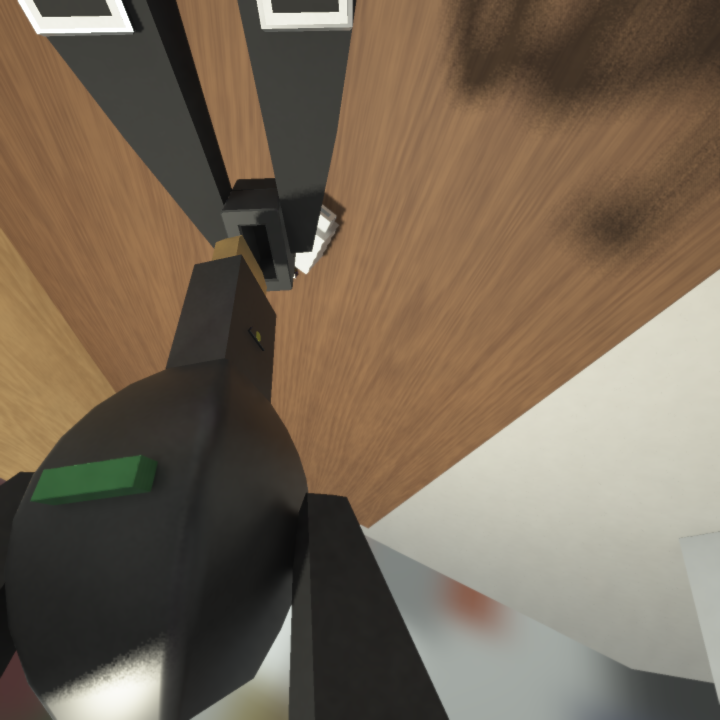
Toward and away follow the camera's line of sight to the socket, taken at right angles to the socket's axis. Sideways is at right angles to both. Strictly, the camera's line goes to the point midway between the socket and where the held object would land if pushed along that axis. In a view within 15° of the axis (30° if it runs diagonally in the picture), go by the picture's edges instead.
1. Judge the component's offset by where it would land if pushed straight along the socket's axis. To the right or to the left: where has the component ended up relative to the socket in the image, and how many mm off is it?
To the left, 3.7 mm

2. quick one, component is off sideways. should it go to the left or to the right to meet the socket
to the right

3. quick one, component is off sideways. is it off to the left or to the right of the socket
to the left

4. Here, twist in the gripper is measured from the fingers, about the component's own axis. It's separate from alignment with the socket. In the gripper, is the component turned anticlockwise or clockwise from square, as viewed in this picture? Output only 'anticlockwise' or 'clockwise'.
anticlockwise

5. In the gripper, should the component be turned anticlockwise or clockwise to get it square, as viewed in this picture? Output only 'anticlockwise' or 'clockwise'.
clockwise

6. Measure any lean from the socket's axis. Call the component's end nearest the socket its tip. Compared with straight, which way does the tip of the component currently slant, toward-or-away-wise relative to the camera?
Toward the camera

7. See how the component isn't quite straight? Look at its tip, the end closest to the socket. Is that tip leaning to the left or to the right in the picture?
Left

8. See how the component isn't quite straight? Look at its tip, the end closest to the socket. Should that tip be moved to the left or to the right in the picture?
Right

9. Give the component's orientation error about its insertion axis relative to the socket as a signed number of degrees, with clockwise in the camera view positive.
-10°

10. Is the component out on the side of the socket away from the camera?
No

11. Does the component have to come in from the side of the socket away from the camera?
No
